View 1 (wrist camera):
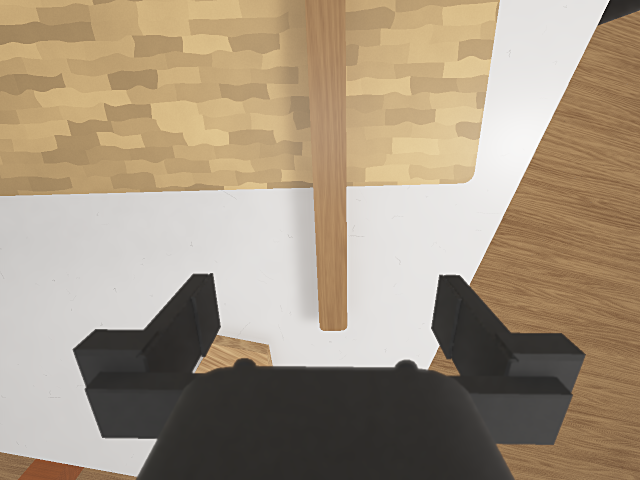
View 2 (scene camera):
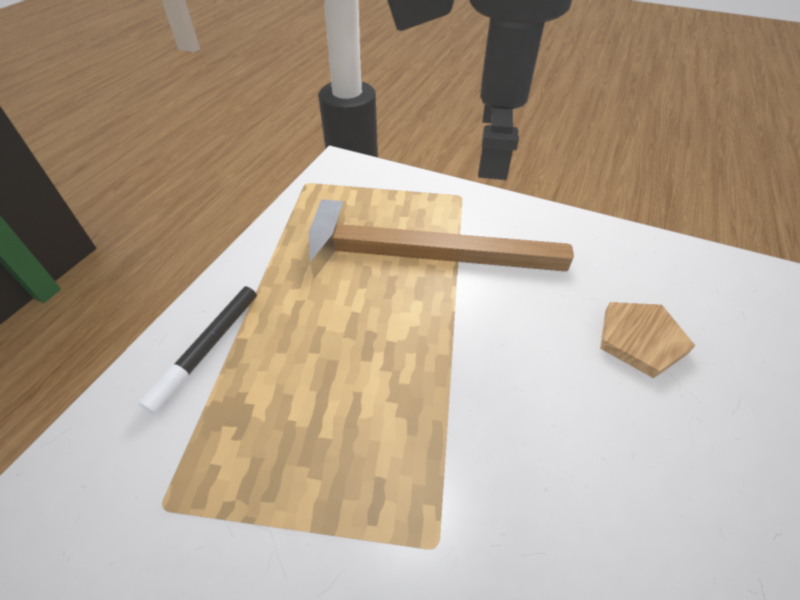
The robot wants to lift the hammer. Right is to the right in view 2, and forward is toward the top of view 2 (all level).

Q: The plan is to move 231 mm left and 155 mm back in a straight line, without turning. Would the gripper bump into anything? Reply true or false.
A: false
